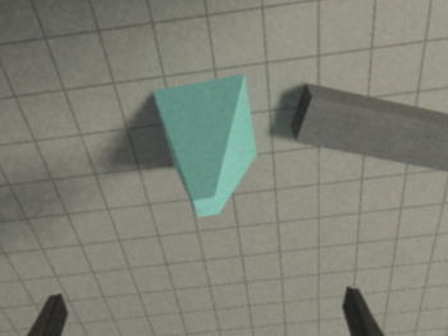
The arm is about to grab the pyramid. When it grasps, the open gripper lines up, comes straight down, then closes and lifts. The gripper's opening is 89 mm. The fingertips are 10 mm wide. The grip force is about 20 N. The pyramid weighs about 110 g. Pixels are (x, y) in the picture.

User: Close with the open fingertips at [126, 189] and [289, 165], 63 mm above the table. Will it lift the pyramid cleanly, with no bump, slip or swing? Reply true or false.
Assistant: true
